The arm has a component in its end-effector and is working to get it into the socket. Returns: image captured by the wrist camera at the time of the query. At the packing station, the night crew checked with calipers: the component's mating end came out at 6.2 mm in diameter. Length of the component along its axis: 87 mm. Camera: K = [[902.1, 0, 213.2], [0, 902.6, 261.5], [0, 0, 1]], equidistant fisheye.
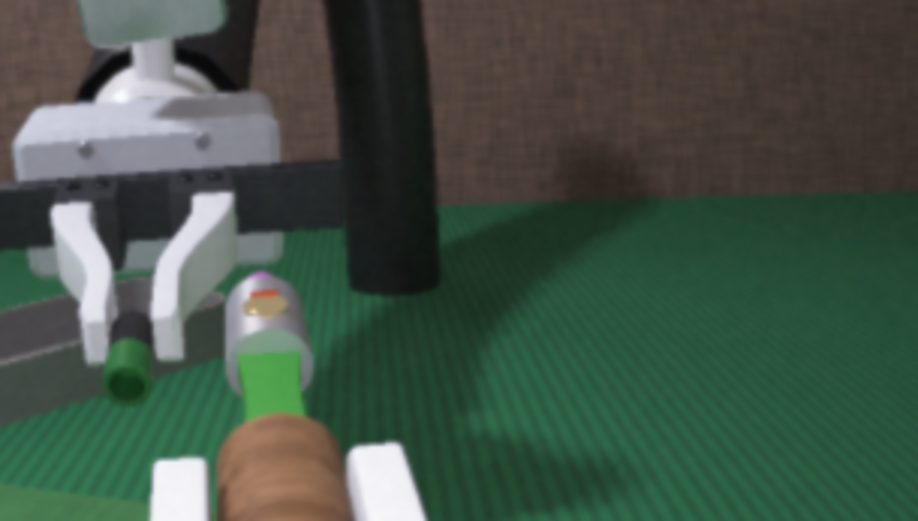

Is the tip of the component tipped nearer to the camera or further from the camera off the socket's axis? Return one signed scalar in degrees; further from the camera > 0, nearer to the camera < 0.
2
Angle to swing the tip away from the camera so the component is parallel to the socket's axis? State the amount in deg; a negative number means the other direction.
-2
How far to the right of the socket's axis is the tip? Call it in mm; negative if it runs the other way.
24.4
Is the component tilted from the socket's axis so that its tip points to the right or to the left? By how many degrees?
1 degree right
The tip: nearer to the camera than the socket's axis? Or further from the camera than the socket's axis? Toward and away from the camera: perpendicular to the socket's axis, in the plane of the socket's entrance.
nearer
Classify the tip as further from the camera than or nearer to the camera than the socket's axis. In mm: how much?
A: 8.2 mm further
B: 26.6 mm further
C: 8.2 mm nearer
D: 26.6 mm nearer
D
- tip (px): (261, 288)
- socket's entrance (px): (126, 386)
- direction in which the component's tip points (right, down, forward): [0.01, -0.37, 0.93]
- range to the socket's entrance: 17.7 cm
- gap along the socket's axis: 10.6 mm
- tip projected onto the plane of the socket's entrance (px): (257, 263)
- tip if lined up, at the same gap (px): (122, 416)
